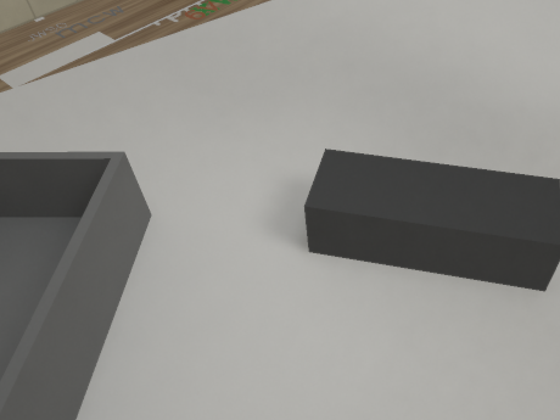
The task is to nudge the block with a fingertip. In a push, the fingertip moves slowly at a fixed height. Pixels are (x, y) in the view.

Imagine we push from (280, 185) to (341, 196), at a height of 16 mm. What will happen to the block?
It slides along with almost no turn.
